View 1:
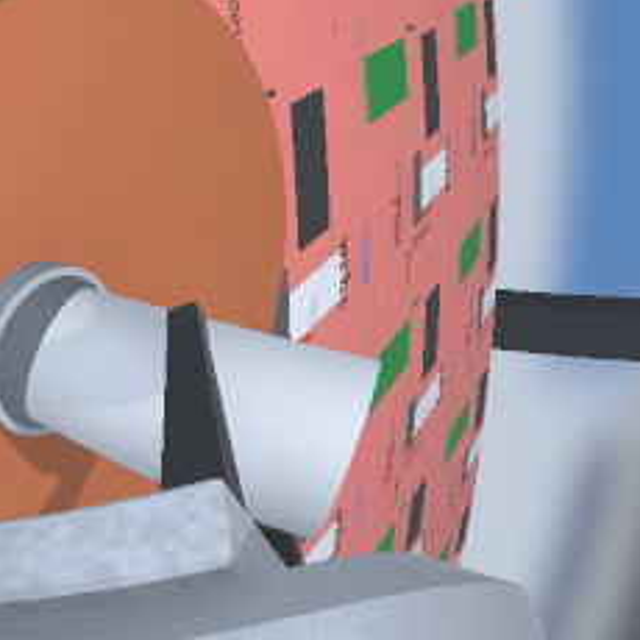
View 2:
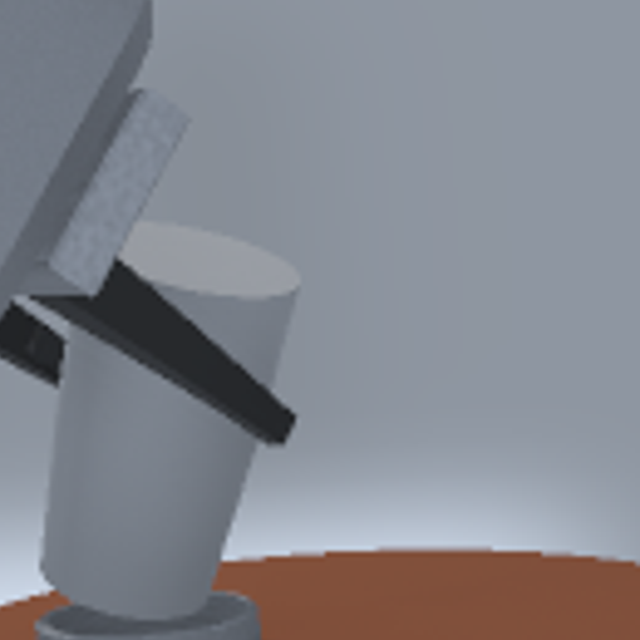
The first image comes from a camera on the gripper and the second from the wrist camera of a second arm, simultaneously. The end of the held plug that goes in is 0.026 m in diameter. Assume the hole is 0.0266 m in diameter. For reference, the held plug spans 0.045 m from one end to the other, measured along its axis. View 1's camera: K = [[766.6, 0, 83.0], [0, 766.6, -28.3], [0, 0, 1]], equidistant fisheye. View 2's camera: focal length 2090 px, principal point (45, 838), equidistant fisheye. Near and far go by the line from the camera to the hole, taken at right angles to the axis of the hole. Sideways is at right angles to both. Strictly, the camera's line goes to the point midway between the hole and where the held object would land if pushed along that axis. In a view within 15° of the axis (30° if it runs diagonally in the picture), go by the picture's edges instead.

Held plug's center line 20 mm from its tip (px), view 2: (153, 440)
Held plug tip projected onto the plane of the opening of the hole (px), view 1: (44, 347)
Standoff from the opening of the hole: 4.2 mm
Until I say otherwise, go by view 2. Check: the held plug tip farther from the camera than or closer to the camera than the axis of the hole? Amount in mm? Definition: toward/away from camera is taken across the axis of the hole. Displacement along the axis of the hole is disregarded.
2.2 mm farther
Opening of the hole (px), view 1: (57, 354)
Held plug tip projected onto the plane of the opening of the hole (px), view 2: (127, 610)
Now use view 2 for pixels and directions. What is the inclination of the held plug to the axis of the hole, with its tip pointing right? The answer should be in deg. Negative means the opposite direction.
-15.2
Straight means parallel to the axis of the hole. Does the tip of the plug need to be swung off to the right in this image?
Yes.
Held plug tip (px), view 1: (64, 355)
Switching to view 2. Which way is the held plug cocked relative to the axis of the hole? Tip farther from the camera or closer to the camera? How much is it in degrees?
15.1° farther
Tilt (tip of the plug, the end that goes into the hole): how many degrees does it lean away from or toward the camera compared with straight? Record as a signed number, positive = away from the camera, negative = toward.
15.1°
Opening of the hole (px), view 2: (146, 612)
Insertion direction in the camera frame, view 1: [-0.73, 0.07, 0.68]
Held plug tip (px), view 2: (124, 579)
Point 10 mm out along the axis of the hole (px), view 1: (104, 370)
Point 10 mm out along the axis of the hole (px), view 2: (140, 537)
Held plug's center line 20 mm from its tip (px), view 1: (185, 400)
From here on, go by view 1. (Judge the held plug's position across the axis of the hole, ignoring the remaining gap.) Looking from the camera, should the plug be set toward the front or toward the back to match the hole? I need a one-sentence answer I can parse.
It should be set toward the back.
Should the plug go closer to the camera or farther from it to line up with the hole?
Farther
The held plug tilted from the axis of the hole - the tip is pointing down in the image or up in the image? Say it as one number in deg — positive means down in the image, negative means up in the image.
-2.1
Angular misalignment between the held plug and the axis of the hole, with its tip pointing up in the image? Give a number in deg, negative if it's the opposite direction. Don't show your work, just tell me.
2.1
